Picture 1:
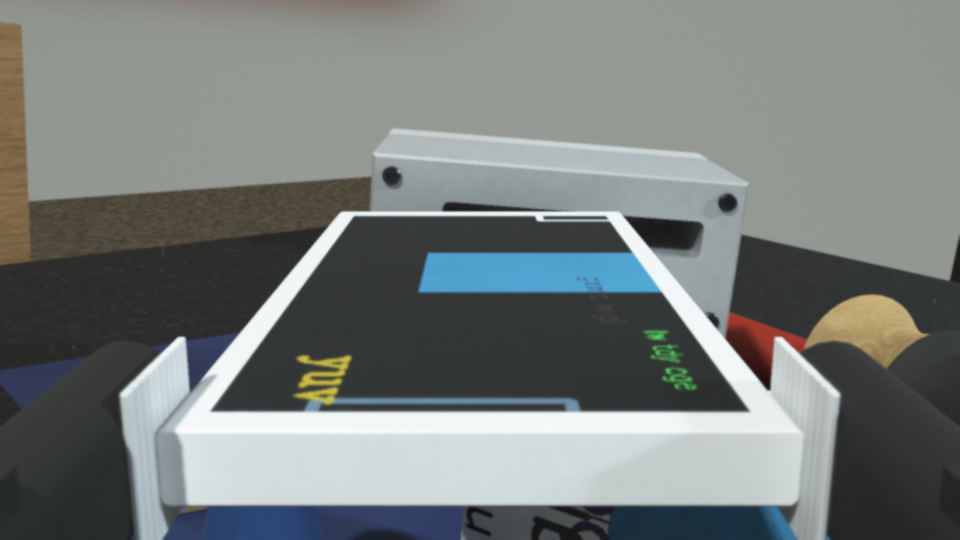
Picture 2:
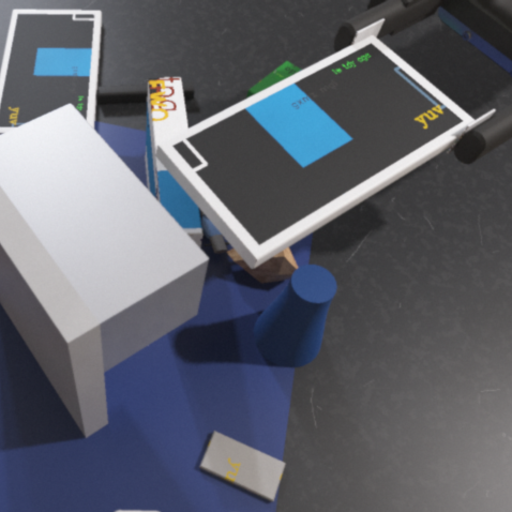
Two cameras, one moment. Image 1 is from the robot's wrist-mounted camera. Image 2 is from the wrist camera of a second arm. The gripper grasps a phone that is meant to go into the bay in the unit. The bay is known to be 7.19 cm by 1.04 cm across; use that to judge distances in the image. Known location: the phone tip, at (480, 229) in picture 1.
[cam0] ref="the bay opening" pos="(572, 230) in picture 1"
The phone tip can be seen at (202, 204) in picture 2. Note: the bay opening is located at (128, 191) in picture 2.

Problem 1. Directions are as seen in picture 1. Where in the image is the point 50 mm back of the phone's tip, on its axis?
(480, 278)
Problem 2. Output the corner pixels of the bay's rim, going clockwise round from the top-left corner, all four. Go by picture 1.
(442, 201), (704, 222), (699, 258), (440, 238)
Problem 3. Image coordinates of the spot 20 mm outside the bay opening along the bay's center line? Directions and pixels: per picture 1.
(579, 246)
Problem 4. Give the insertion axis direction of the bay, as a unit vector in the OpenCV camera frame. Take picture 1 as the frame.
[0.00, -0.25, 0.97]
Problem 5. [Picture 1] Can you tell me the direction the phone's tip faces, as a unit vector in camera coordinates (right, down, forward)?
[0.00, -0.23, 0.97]
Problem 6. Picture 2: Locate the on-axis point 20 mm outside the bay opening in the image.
(164, 173)
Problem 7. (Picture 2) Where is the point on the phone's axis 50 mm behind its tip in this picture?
(289, 155)
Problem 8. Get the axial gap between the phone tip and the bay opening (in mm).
21.6 mm
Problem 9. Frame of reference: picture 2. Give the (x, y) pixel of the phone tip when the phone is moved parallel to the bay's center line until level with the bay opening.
(162, 227)
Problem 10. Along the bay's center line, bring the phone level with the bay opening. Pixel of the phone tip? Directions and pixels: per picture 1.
(479, 213)
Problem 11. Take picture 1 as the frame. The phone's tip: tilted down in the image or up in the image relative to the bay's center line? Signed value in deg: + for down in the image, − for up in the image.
+1
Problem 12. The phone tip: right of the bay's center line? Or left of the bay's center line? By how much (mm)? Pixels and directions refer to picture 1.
Left, 25.3 mm
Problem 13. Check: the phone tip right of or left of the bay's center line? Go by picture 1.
Left
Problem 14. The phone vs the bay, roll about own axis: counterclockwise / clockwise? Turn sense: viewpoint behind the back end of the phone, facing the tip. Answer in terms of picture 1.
Counterclockwise
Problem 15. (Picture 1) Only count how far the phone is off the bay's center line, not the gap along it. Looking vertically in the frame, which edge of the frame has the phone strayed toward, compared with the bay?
The top edge
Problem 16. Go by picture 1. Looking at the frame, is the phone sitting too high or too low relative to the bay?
Too high
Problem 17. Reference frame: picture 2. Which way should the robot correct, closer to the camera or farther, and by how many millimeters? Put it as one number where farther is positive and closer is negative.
+15.7 mm
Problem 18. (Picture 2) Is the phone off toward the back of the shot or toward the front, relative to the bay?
Toward the front
